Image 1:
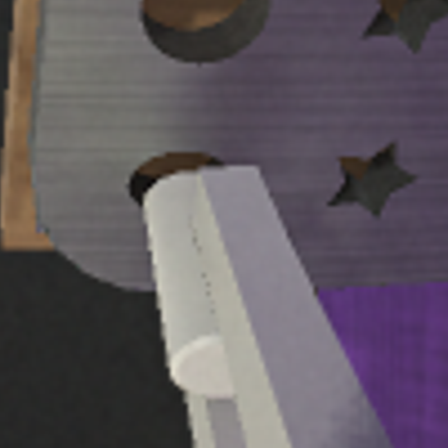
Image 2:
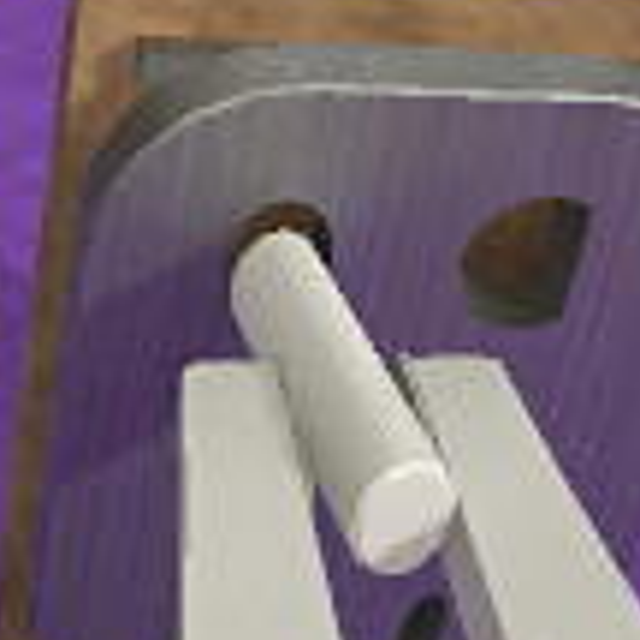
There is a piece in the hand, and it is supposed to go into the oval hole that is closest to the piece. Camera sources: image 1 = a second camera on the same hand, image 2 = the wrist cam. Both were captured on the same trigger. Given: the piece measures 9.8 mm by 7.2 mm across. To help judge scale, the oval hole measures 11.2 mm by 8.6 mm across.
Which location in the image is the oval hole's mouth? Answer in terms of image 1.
[180, 184]
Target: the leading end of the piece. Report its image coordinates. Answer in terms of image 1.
[189, 199]
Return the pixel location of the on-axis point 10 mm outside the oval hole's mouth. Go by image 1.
[195, 241]
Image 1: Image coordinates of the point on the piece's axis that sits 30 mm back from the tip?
[225, 363]
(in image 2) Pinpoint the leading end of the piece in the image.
[273, 280]
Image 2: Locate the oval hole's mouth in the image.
[279, 259]
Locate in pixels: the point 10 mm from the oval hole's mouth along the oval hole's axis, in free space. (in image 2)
[299, 335]
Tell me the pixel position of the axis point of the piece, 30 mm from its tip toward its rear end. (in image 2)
[400, 515]
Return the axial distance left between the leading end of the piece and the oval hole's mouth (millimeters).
2 mm
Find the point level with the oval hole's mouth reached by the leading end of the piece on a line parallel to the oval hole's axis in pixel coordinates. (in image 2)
[269, 267]
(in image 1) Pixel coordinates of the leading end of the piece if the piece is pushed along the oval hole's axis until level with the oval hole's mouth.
[186, 189]
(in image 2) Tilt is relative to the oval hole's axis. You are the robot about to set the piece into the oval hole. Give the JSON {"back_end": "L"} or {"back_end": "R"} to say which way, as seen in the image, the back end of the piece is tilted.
{"back_end": "R"}
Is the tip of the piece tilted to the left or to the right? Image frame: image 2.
The tip is tilted to the left.
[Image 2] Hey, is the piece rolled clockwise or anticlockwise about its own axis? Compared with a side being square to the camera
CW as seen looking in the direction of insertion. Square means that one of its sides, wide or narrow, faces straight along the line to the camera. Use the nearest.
Clockwise
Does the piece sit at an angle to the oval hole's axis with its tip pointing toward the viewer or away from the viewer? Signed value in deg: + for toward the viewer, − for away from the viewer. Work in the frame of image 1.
-8.3
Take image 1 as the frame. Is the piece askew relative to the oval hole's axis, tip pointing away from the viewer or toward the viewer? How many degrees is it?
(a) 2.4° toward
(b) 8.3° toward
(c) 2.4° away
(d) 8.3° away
d
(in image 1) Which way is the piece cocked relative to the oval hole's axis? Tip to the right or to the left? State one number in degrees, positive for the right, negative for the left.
1.5
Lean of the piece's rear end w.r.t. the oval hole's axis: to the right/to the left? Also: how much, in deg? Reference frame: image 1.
Left, 1.5°
